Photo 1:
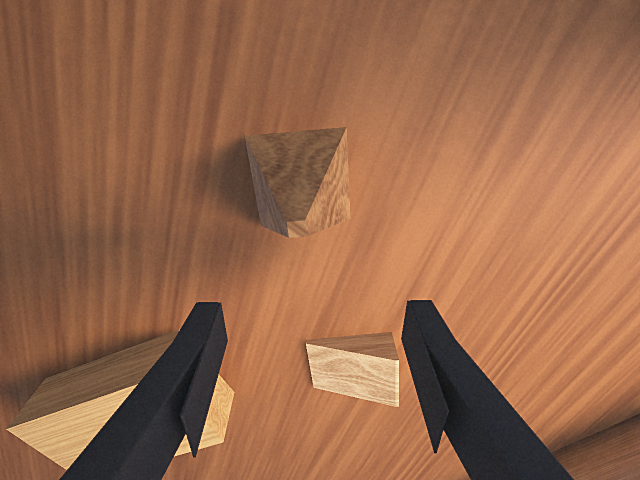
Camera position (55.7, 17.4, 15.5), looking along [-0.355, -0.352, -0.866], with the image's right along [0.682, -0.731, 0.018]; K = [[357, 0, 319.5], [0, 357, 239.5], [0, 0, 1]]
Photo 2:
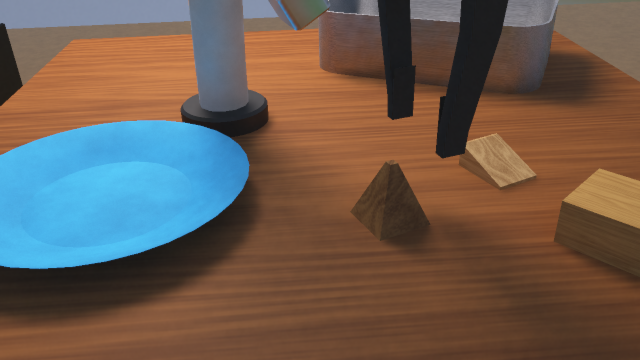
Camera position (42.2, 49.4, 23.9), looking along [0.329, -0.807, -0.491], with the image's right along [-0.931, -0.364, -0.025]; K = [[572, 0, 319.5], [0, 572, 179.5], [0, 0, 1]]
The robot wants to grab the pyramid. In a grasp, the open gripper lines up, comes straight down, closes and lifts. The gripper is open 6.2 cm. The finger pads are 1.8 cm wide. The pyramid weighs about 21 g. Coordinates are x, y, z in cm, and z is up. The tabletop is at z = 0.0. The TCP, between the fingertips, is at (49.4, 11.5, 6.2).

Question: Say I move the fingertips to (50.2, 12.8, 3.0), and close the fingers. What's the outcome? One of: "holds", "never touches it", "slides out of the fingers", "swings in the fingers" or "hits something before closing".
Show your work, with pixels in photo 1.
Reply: Open fingertips: (228, 238) and (381, 237)
Their height above the table: 3.0 cm
Way in: clear.
The fingers overlap it by 1.4 cm from their tips.
Width at the pads: 2.0 cm
Once gripped, the pads press on it about 25° from head-on.
Weight: about 21 g
Center of mass: (299, 191), 0.8 cm horizontally from the middle of where it's gripped
The pads can hold that.
Answer: holds

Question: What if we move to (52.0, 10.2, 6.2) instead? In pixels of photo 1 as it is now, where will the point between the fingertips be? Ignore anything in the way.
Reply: (396, 297)

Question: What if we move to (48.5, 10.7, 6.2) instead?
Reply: (314, 347)
